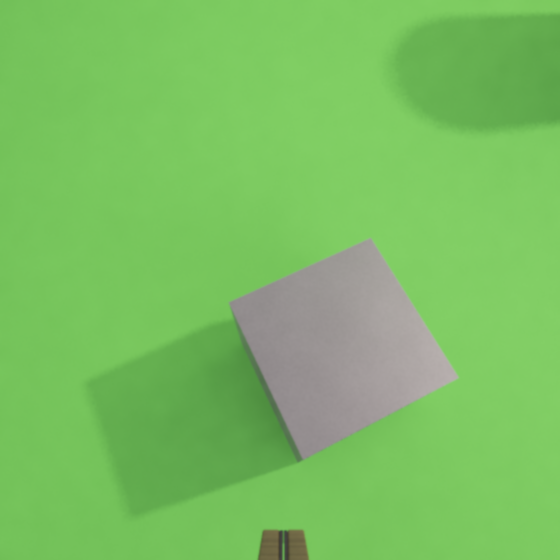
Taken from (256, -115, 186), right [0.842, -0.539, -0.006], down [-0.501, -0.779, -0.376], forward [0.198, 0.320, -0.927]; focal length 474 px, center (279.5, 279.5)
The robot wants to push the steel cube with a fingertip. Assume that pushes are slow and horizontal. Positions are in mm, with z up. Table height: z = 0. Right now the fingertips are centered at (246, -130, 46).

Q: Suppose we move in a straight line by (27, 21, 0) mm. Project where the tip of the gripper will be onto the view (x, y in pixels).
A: (321, 416)

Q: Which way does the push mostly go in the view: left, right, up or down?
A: up

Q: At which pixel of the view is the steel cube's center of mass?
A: (331, 357)

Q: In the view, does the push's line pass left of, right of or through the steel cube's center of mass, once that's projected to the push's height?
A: Through it

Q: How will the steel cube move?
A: It slides along with almost no turn.
